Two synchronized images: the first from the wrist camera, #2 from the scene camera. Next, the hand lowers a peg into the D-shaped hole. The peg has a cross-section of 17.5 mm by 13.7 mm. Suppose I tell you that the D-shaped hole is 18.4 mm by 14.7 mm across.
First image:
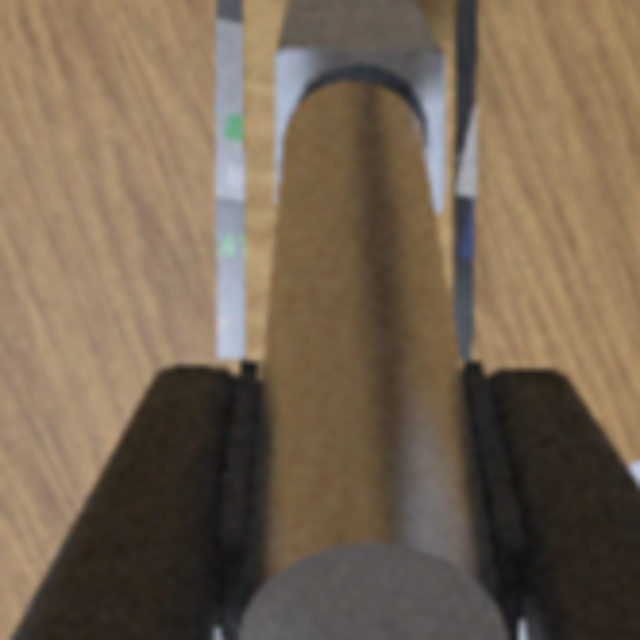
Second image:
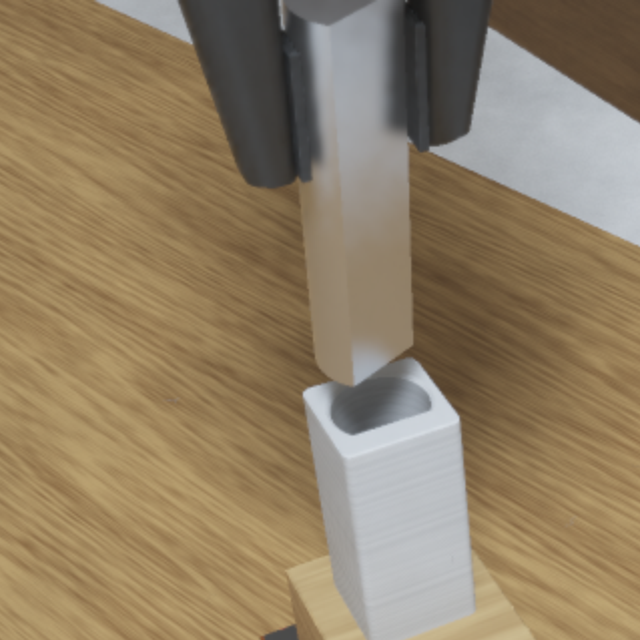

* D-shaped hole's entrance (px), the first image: (359,132)
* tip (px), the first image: (352,147)
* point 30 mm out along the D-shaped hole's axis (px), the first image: (369,202)
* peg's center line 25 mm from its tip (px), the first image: (356,254)
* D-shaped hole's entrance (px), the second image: (380,404)
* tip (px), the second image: (364,351)
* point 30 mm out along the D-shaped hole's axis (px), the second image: (362,265)
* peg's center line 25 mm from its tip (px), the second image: (358,246)
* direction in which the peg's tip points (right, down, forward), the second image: [-0.08, 0.64, 0.76]
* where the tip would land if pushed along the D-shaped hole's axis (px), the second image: (371,403)
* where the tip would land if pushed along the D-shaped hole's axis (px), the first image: (350,124)
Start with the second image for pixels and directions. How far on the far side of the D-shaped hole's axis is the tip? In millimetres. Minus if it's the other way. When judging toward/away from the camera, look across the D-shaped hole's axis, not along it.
1
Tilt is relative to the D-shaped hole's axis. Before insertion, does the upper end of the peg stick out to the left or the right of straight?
right
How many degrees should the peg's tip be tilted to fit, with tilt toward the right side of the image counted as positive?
3°
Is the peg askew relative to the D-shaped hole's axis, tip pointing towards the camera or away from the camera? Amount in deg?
11° away
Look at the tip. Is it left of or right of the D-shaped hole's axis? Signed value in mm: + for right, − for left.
-2
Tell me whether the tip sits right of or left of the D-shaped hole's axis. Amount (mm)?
2 mm left
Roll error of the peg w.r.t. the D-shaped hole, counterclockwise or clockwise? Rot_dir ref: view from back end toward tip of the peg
counterclockwise
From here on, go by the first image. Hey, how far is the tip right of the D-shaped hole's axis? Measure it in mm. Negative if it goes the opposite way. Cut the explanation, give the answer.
-1
